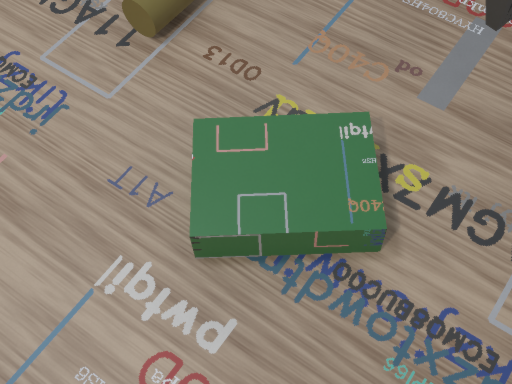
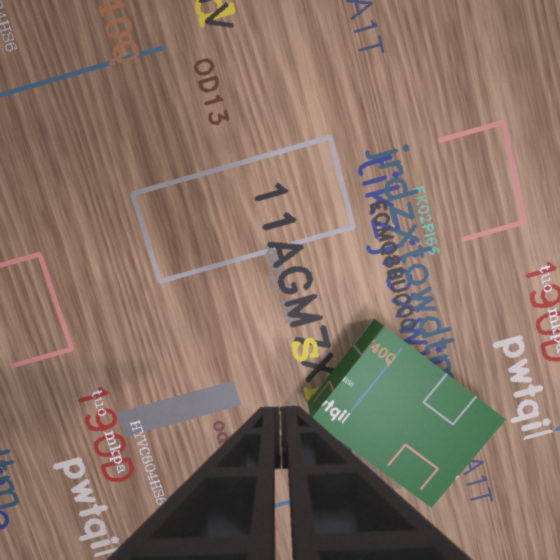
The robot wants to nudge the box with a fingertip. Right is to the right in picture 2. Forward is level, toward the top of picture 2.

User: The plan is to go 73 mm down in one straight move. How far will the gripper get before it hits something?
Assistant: All the way
